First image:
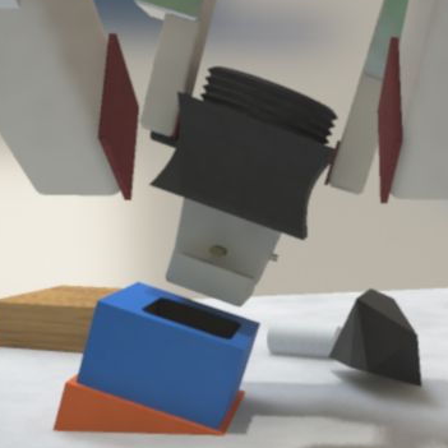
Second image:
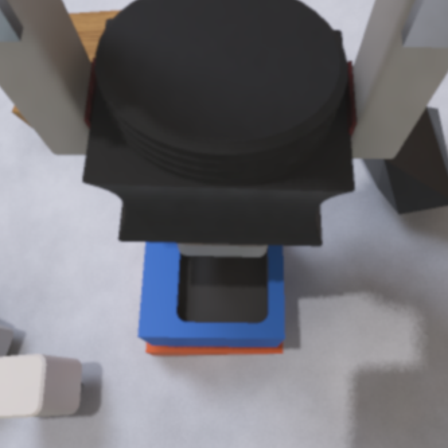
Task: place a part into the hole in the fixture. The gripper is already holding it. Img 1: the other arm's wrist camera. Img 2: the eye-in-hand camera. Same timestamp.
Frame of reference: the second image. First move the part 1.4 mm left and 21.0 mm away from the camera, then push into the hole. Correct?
Not yet. That move goes the wrong way. Shift the part 1.4 mm left and 21.0 mm towards the camera. Then guide it straight in.
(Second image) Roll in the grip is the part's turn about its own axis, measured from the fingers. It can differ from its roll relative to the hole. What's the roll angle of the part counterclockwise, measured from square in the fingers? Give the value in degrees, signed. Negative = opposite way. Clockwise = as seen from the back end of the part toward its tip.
0
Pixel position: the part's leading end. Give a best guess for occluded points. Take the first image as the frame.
(209, 290)
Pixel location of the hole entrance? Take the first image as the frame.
(194, 317)
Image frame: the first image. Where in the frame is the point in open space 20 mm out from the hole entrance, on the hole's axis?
(209, 265)
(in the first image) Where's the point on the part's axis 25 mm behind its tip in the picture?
(229, 229)
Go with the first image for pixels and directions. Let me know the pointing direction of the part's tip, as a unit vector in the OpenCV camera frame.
[-0.33, 0.92, 0.20]
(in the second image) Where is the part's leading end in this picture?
(223, 217)
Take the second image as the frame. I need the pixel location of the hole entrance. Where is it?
(223, 277)
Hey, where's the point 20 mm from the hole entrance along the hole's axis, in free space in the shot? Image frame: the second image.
(222, 262)
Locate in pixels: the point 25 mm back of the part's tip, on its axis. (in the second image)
(223, 184)
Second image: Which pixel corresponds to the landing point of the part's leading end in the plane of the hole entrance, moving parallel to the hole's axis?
(223, 224)
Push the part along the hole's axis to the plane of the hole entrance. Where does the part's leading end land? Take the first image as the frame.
(203, 307)
